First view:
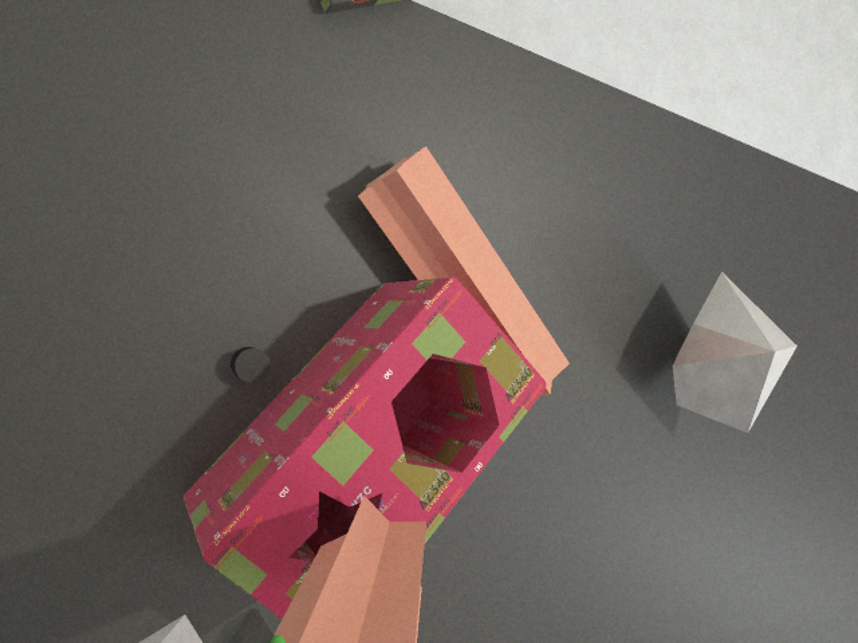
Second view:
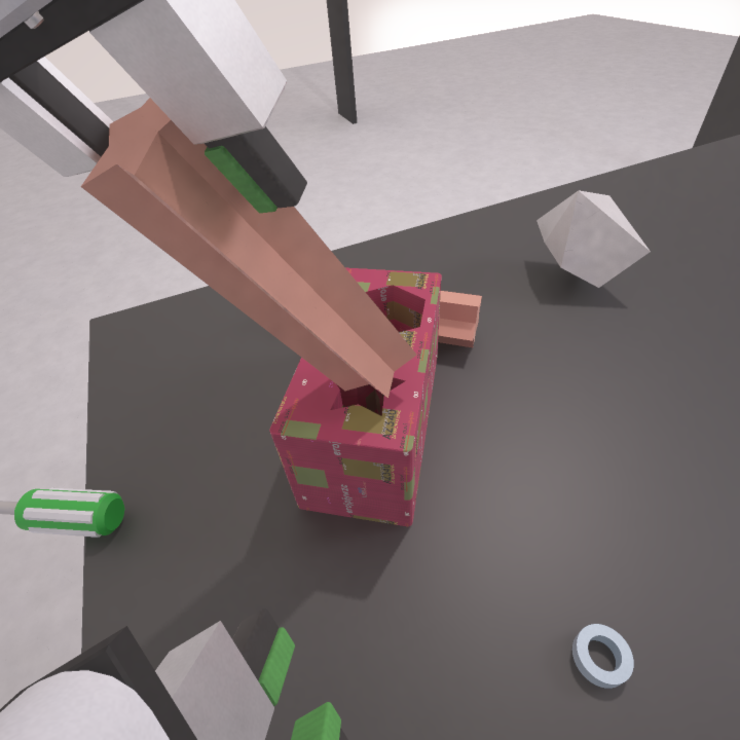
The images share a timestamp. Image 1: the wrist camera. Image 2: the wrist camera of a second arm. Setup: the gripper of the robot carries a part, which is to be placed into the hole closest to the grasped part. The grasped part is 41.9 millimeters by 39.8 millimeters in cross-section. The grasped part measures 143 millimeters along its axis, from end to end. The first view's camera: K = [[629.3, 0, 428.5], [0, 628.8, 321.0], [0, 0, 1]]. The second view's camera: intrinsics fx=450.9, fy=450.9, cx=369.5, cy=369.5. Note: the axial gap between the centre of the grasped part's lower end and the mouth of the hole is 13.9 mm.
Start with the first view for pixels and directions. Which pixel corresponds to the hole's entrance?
(345, 538)
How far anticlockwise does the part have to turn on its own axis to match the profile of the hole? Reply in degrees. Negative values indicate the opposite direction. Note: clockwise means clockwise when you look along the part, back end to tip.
13
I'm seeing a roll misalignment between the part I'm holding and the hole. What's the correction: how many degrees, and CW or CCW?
13° CCW
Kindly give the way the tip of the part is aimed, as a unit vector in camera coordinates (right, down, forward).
[0.03, -0.02, 1.00]
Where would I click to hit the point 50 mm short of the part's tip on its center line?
(360, 613)
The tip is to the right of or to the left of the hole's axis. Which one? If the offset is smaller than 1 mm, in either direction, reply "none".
Right
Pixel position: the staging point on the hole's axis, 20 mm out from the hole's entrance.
(362, 556)
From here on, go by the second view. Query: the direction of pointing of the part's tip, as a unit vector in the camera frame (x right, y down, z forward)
[0.45, 0.42, 0.79]
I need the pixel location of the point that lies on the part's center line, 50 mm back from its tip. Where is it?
(325, 312)
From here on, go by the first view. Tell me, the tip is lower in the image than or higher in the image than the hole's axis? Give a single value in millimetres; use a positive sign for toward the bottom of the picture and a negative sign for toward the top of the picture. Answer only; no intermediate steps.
1.5
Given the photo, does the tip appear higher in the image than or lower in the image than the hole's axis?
Lower
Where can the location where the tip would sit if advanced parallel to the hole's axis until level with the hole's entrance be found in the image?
(365, 539)
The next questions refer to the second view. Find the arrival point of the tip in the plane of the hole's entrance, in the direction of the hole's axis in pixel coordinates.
(378, 381)
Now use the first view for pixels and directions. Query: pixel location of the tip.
(377, 550)
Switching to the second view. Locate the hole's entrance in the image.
(363, 386)
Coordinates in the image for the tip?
(376, 362)
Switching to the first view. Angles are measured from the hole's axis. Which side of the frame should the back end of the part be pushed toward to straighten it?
Right
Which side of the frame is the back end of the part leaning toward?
Left
